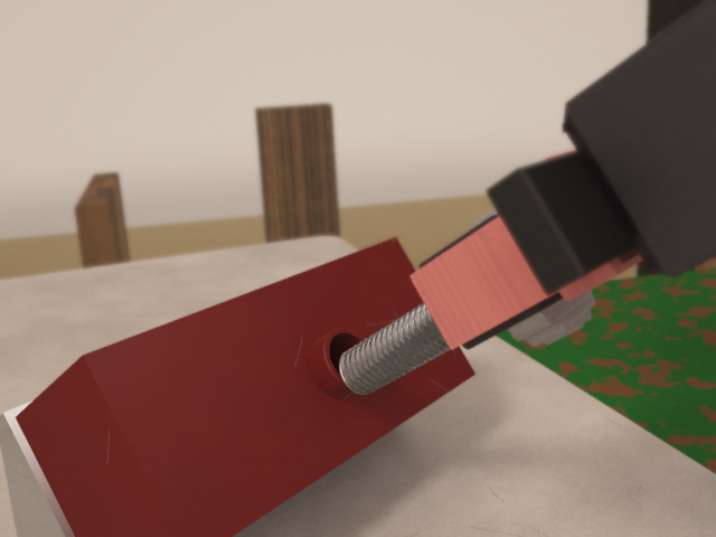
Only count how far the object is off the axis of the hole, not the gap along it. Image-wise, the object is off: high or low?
Low
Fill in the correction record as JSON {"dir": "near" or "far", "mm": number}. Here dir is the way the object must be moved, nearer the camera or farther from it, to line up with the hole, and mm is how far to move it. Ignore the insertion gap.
{"dir": "far", "mm": 2.5}
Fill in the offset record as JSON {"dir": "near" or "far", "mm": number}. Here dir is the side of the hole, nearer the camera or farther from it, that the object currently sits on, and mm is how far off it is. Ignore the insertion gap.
{"dir": "near", "mm": 2.5}
